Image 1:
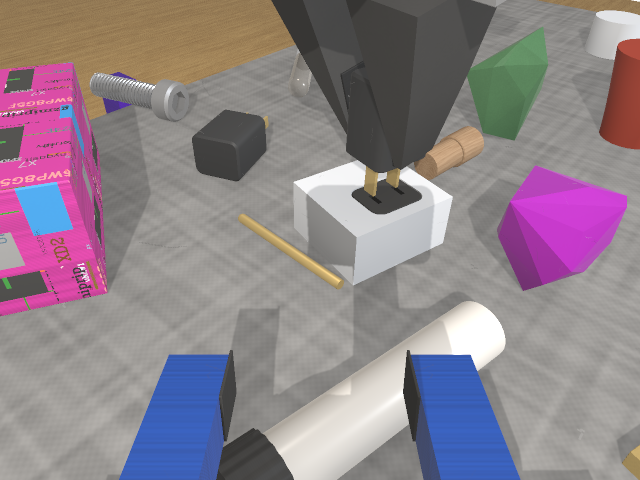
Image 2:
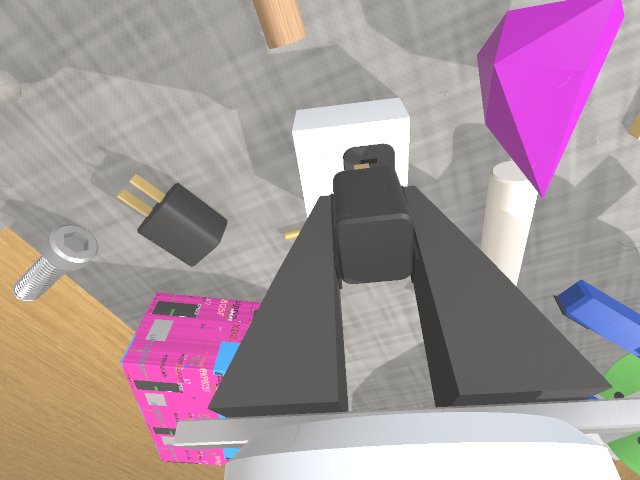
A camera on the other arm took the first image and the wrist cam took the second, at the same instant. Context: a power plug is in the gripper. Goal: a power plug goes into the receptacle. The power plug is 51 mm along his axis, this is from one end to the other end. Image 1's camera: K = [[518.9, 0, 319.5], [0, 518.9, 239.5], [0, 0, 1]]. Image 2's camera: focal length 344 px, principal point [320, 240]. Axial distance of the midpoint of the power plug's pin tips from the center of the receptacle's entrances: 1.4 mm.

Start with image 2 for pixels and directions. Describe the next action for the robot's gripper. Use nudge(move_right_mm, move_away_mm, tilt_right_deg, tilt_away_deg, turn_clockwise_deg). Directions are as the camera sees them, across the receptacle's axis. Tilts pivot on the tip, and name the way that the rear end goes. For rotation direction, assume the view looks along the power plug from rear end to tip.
nudge(3.3, -0.4, 0, 1, 1)
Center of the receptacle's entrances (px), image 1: [386, 194]
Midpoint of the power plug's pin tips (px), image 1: [380, 188]
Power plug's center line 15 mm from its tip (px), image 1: [384, 158]
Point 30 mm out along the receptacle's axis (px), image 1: [393, 132]
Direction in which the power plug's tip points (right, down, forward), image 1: [-0.03, 0.78, 0.62]
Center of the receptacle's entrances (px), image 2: [369, 174]
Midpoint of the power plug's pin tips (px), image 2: [362, 178]
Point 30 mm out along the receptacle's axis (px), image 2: [377, 213]
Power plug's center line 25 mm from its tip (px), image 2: [367, 209]
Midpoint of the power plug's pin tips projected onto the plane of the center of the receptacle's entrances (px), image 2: [362, 177]
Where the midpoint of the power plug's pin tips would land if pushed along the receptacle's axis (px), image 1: [380, 191]
